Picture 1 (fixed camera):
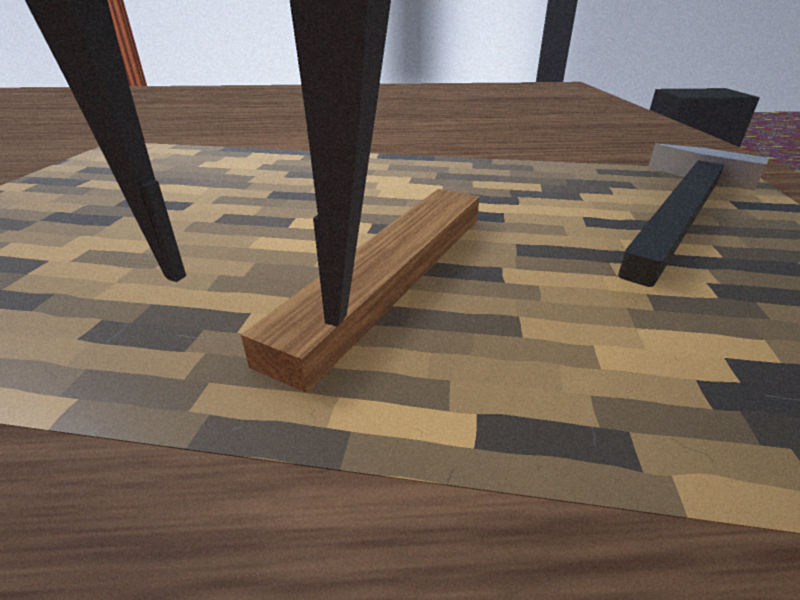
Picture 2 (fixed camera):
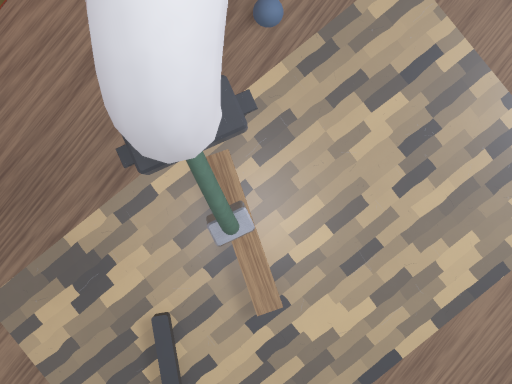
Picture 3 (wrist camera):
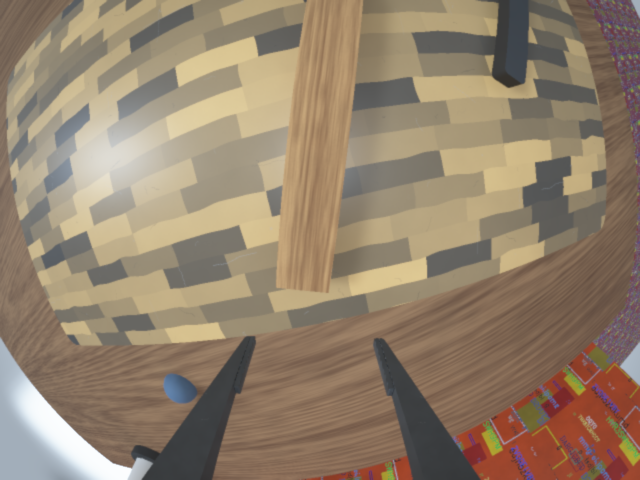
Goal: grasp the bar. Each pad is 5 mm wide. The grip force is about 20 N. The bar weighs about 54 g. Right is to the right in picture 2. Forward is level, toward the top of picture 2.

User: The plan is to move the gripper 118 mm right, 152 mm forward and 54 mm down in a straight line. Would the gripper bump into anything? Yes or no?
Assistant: Yes
